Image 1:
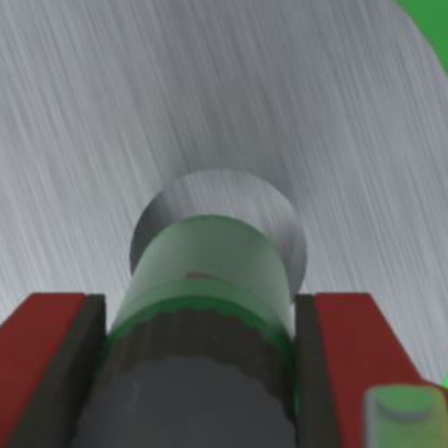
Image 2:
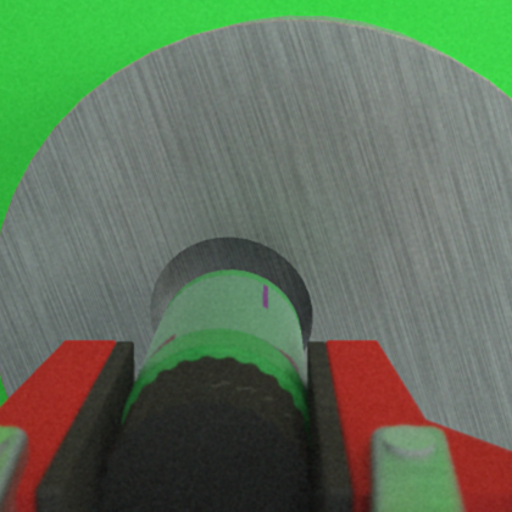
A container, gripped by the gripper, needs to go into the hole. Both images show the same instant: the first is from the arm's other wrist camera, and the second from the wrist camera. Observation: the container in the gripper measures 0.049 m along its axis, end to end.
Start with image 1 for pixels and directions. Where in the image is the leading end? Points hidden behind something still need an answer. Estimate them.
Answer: [211, 284]

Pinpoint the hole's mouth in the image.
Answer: [219, 257]

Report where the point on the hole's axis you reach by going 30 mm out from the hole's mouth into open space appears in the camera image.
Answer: [228, 311]

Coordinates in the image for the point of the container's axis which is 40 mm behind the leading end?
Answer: [192, 415]

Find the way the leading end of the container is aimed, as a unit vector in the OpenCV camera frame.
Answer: [0.00, -0.14, 0.99]

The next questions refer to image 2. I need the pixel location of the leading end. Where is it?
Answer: [231, 334]

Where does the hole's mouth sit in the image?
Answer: [230, 315]

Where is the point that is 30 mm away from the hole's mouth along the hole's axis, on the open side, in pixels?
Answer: [202, 399]

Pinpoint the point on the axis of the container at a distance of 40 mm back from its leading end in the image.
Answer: [213, 455]

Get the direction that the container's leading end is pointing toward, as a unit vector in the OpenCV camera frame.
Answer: [0.00, -0.14, 0.99]

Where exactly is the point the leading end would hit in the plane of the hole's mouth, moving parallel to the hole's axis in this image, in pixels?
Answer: [239, 308]

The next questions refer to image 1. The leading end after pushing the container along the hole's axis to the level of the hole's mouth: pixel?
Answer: [209, 266]

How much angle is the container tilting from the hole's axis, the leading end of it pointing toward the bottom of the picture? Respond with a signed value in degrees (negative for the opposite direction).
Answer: -5

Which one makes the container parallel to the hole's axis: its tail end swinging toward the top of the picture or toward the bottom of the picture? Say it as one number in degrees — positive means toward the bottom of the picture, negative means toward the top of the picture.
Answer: -5

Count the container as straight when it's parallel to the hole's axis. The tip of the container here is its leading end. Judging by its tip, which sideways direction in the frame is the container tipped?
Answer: Right

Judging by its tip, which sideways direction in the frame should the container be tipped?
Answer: Left

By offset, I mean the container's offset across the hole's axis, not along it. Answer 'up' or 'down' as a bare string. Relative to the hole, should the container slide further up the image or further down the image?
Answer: up

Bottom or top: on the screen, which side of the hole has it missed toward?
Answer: bottom

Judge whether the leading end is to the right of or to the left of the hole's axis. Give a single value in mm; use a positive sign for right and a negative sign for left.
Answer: -2
